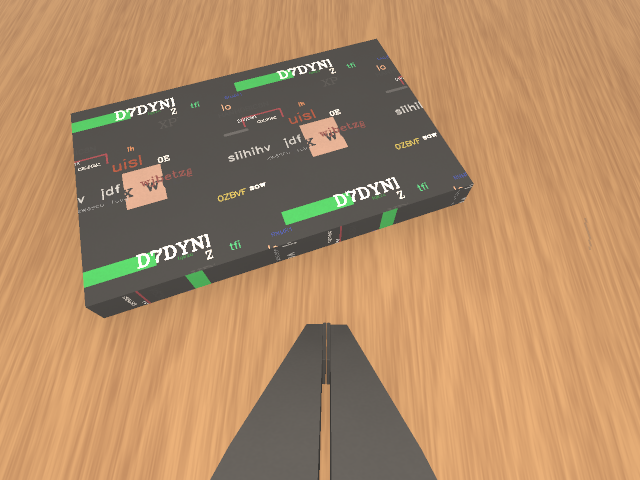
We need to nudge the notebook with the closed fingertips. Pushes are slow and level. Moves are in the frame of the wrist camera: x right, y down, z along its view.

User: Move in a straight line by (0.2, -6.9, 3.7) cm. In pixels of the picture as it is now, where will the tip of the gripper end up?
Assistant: (328, 151)

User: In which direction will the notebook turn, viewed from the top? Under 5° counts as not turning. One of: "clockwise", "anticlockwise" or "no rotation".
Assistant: anticlockwise
